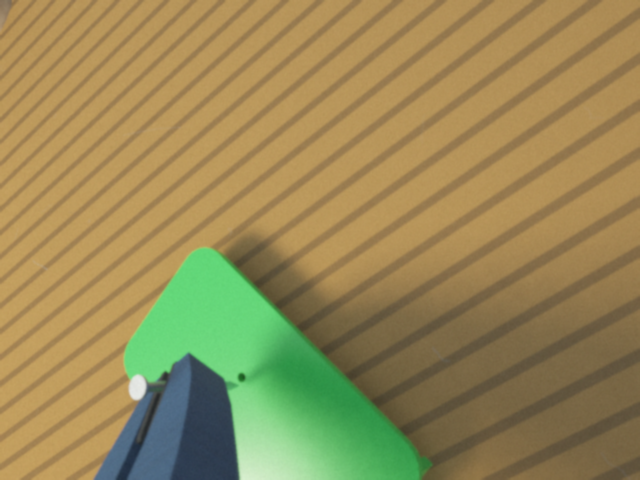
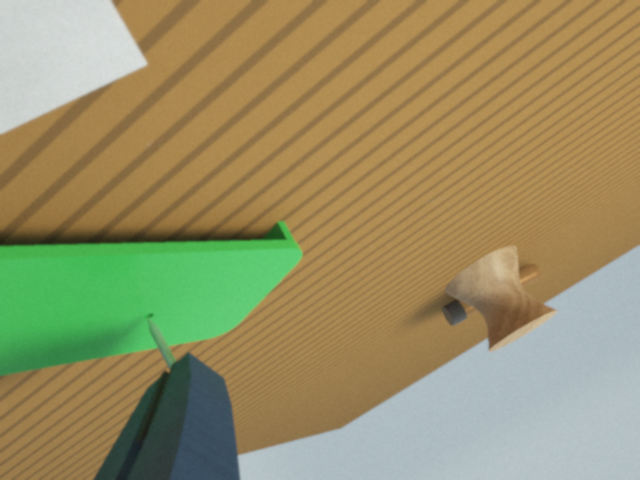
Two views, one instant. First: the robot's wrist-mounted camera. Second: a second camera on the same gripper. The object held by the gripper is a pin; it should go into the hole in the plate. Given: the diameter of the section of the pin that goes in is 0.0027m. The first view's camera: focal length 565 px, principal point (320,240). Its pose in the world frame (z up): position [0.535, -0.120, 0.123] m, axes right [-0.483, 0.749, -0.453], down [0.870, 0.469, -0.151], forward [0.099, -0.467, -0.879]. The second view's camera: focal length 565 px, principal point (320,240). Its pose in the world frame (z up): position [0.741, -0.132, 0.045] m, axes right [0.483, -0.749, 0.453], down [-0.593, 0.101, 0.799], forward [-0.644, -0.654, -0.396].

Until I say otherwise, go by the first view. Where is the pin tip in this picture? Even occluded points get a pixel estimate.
(238,385)

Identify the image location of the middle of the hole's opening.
(241,377)

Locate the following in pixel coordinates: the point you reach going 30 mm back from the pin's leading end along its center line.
(162,386)

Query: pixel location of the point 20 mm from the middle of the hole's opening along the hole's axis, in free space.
(199,382)

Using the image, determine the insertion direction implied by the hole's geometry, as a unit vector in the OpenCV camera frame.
[0.45, 0.15, 0.88]

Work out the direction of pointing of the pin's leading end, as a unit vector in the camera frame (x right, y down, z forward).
[0.54, 0.20, 0.82]

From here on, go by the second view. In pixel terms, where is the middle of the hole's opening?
(148,316)

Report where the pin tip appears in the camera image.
(147,317)

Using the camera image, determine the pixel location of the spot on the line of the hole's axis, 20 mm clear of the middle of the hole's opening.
(173,378)

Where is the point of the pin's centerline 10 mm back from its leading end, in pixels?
(163,347)

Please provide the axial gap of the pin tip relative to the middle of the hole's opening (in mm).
1.4 mm

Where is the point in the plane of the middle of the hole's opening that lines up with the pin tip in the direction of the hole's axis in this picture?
(146,313)

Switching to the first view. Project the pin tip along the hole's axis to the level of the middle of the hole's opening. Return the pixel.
(241,385)

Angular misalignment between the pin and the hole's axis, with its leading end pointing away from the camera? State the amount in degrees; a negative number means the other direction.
-5

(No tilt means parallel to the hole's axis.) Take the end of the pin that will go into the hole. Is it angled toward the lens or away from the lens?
Toward the lens

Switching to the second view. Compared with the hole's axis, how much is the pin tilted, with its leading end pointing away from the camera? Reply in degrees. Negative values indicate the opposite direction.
-3

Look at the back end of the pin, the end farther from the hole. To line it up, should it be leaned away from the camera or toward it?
Toward it

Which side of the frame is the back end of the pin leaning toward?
Right

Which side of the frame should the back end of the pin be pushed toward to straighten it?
Left
